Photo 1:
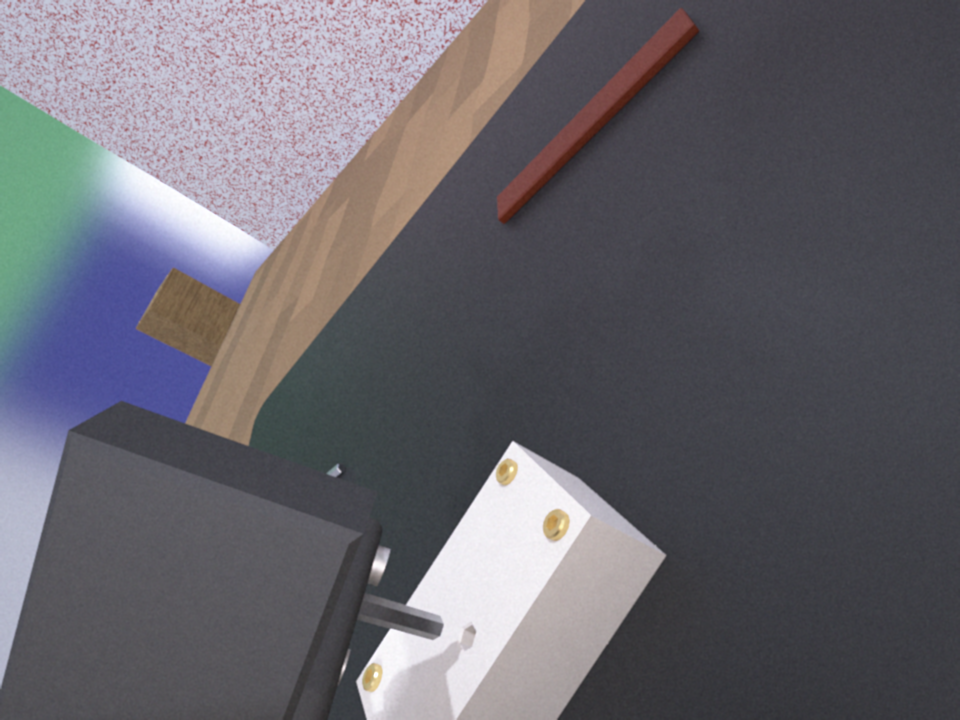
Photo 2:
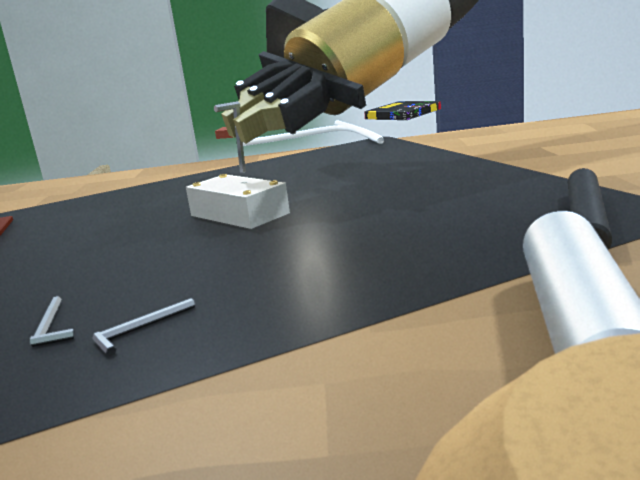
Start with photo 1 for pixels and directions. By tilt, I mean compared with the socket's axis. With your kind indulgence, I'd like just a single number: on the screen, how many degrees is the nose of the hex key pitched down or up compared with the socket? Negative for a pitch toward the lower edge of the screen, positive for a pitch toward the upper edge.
+3°

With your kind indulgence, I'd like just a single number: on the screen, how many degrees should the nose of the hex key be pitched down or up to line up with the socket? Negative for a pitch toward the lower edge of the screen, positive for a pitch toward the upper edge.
-3°

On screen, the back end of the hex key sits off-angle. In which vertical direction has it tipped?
Down
